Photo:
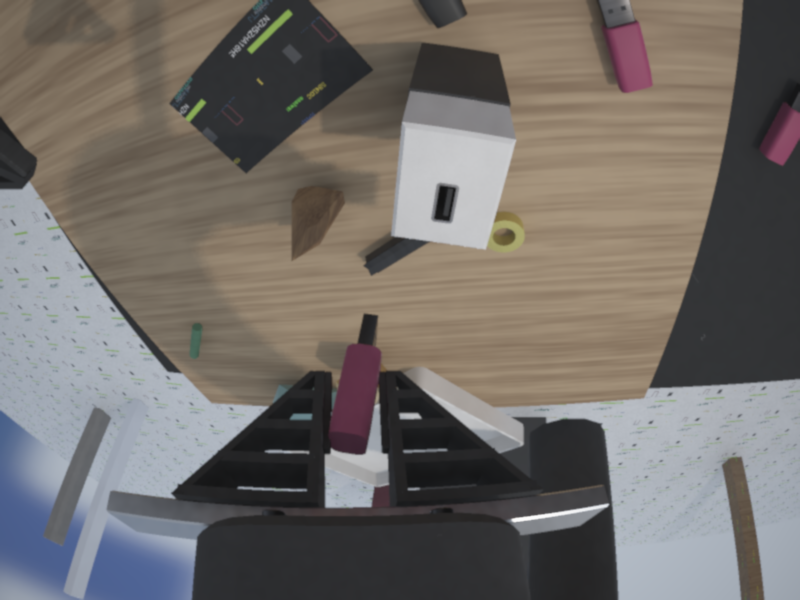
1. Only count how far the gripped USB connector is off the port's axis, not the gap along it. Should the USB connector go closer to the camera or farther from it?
Closer
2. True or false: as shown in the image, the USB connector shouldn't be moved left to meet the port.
True
